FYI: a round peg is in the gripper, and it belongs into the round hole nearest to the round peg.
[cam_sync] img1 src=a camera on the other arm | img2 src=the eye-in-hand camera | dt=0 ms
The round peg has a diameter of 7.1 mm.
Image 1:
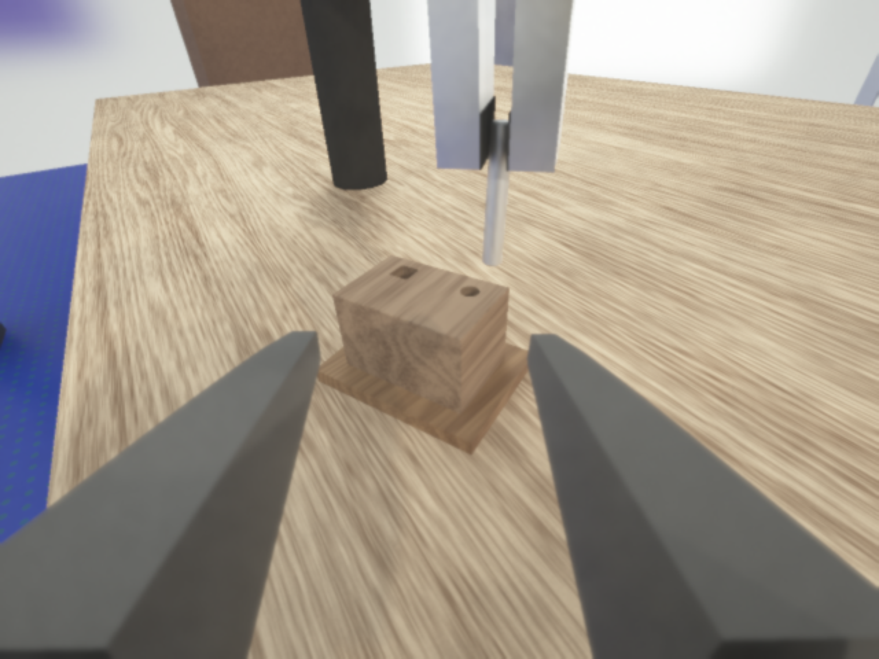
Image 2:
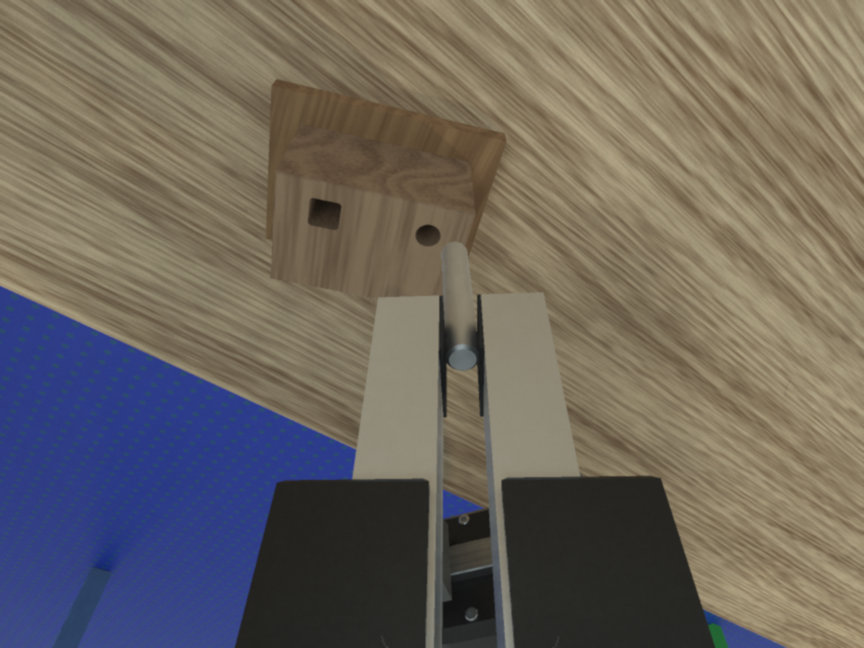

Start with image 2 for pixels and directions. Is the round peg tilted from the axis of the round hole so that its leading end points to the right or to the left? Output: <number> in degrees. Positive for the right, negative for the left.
-1
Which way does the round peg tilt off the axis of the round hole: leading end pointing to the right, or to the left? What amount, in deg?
left, 1°
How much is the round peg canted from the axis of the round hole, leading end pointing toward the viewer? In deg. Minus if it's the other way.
-5
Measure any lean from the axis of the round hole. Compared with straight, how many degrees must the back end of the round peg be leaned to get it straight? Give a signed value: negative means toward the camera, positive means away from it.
+5°
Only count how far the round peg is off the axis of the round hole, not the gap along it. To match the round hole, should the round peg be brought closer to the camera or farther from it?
Farther
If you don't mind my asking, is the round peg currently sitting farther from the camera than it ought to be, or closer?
closer
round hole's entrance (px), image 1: (469, 291)
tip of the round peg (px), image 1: (491, 263)
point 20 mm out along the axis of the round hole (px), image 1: (470, 242)
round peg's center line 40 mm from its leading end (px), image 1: (501, 143)
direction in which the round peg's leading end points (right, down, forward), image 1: [-0.01, 0.84, 0.54]
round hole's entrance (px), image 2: (427, 235)
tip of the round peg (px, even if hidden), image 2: (454, 252)
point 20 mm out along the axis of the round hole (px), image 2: (426, 275)
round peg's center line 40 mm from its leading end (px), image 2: (461, 341)
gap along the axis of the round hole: 1.19 cm
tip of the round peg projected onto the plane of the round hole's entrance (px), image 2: (453, 229)
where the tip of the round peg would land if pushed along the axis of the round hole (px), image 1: (490, 291)
